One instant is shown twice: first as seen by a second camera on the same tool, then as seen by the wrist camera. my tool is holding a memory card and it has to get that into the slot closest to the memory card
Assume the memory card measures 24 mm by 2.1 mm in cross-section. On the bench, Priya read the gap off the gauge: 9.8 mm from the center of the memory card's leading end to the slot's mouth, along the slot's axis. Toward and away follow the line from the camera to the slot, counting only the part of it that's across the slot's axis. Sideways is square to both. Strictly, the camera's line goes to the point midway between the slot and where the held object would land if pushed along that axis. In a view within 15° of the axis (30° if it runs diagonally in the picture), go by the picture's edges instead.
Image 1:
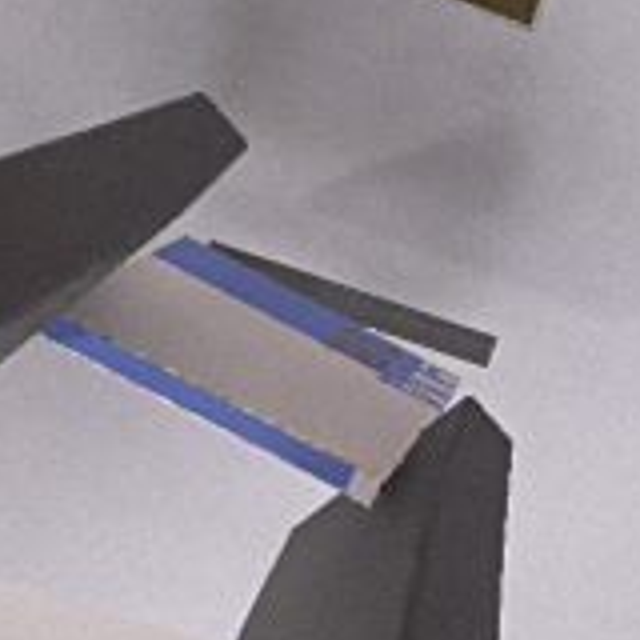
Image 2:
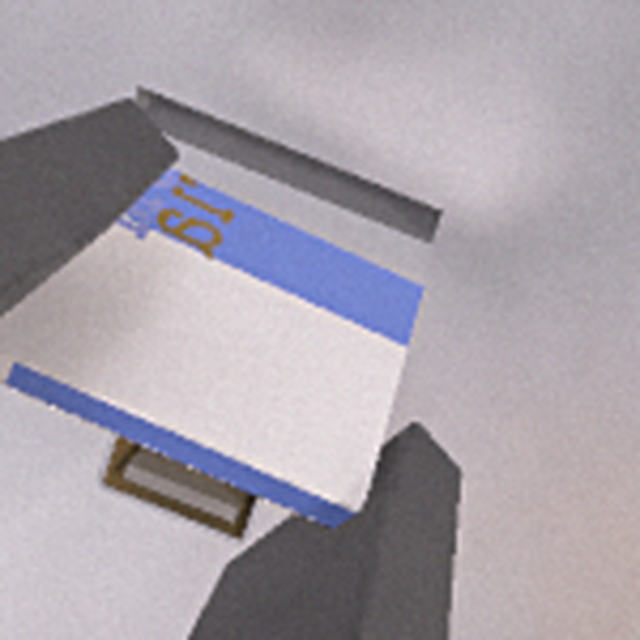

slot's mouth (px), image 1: (350, 304)
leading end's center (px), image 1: (319, 318)
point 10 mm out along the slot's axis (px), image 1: (340, 340)
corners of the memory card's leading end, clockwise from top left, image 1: (187, 234), (462, 378), (450, 401), (176, 257)
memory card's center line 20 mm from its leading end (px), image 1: (256, 369)
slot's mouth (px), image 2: (285, 165)
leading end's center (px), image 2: (267, 226)
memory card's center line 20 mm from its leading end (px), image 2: (211, 352)
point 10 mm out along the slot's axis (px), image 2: (244, 202)
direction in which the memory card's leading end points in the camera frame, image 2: [0.00, -0.47, 0.88]
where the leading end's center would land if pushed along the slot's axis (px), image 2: (306, 188)
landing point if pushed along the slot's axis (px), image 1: (331, 284)

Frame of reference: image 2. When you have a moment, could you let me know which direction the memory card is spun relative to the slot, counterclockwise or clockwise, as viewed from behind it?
Clockwise

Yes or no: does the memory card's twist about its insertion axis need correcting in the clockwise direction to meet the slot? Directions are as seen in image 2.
No

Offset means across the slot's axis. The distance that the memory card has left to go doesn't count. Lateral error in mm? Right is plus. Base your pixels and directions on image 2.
1 mm

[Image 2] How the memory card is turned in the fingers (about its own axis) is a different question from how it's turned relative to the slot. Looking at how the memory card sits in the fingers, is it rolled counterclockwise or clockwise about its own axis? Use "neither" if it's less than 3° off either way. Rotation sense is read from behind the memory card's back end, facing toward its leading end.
counterclockwise

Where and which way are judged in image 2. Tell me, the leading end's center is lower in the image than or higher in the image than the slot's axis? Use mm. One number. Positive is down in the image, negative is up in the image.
2

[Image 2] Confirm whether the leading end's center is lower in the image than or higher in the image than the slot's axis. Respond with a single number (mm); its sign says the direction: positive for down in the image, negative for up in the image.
2

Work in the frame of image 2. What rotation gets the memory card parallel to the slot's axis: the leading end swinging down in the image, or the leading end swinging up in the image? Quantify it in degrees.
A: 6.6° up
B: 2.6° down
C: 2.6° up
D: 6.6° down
D

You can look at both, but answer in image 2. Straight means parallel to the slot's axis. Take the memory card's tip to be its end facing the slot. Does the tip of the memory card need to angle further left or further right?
Further right

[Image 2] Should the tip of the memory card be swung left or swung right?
It should be swung right.

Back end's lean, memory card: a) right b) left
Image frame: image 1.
b

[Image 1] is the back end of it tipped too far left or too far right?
left
